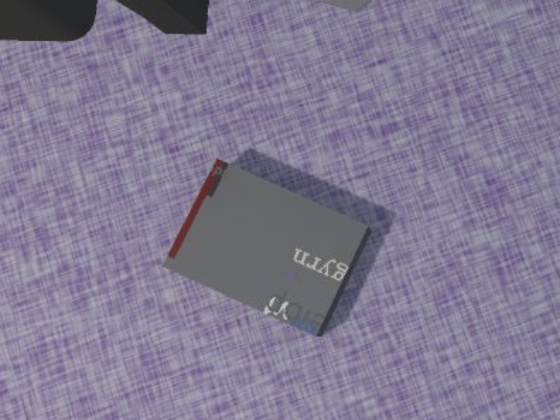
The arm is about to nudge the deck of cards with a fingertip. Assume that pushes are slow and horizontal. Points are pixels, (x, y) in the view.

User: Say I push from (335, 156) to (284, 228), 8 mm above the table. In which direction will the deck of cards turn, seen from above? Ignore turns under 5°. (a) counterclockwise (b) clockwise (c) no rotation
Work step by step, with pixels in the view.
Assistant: In the view, it goes mostly down.
The center of mass is at (269, 247).
The push's line passes through the center of mass.
Pushing down, through the center of mass, slides it with almost no turn.
Answer: c
